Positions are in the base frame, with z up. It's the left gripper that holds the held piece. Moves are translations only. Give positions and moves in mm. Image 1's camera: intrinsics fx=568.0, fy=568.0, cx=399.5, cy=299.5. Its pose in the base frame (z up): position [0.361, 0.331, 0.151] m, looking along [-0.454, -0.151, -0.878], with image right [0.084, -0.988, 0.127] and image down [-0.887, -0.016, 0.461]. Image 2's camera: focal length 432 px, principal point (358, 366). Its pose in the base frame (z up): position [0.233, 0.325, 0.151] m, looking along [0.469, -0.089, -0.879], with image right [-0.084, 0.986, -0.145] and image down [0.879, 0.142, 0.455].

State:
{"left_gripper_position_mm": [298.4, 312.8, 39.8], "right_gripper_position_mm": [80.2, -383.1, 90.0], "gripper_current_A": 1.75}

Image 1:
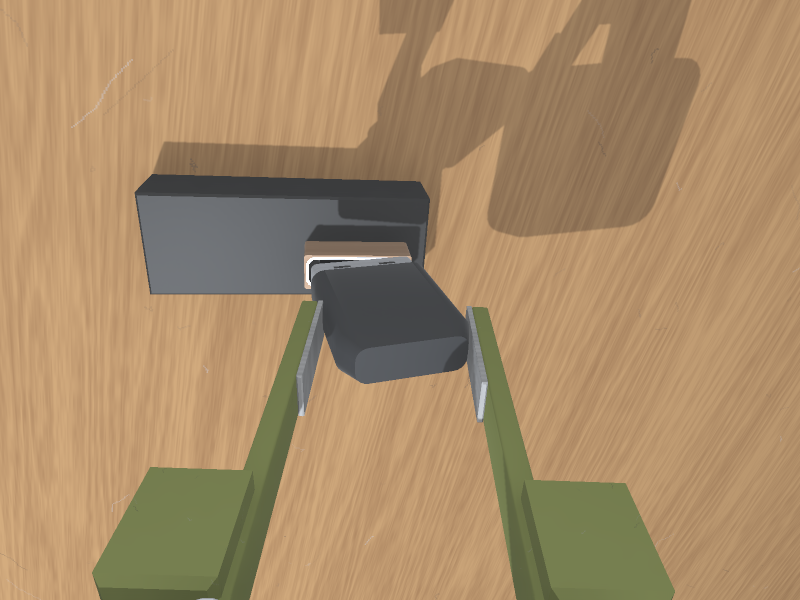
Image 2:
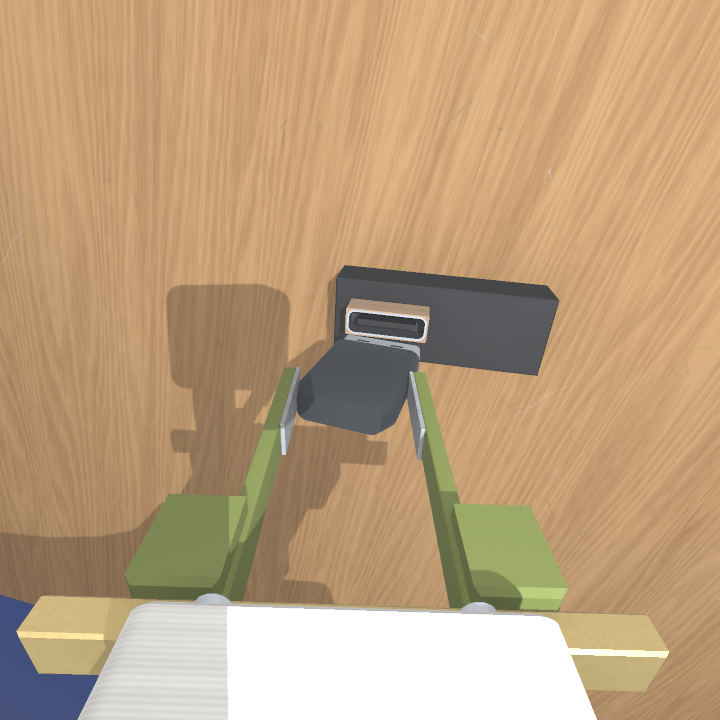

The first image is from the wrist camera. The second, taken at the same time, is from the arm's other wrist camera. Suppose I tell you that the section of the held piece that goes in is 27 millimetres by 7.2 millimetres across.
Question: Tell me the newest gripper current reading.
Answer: 1.75 A
